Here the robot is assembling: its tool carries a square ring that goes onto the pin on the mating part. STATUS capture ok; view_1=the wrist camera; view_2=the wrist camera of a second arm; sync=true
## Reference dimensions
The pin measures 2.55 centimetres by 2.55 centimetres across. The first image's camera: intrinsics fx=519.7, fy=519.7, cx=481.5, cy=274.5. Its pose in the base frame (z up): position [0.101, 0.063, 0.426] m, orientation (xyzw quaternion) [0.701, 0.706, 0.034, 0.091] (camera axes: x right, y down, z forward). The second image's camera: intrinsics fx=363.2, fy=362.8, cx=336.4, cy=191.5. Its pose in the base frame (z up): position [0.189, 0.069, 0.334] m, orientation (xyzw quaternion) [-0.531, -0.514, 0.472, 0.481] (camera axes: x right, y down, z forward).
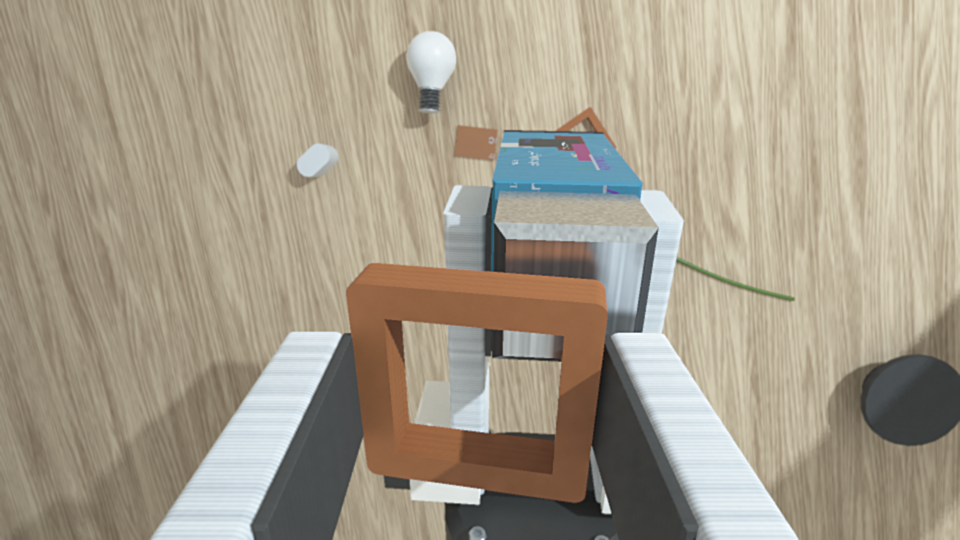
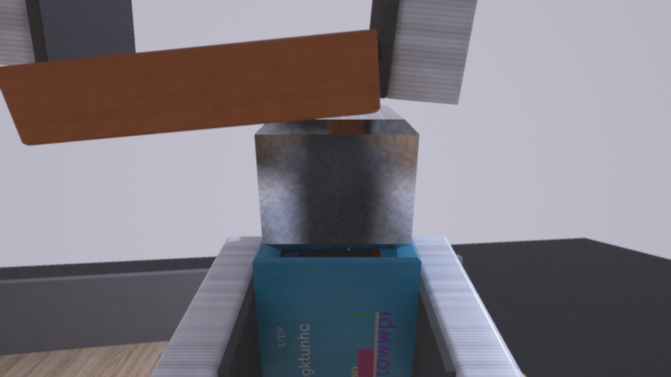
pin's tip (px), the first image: (570, 303)
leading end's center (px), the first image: (480, 371)
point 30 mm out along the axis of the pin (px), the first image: (590, 428)
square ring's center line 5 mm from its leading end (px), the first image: (475, 389)
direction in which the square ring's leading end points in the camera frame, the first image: [0.17, -0.42, 0.89]
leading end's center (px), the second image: (241, 106)
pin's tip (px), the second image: (336, 111)
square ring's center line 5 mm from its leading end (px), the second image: (235, 71)
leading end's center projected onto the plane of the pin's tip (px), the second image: (242, 121)
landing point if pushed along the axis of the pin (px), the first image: (481, 363)
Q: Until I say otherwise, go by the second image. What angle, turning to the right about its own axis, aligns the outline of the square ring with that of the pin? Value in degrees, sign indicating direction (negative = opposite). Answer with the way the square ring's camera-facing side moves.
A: 0
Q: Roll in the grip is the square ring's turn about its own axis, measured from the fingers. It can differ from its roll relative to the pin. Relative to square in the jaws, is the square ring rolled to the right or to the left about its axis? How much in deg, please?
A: 0°
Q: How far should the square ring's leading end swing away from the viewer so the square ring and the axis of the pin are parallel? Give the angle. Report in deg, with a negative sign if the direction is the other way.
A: -1
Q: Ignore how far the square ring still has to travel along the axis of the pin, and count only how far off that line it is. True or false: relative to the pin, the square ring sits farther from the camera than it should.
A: False
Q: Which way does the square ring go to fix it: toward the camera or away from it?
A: Away from the camera, 10.9 mm.
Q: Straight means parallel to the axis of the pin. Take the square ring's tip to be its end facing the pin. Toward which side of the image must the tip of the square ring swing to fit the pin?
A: Left
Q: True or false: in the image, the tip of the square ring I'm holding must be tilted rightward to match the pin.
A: False
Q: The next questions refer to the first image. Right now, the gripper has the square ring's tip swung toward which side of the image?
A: Right
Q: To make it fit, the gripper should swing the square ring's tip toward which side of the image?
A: Left
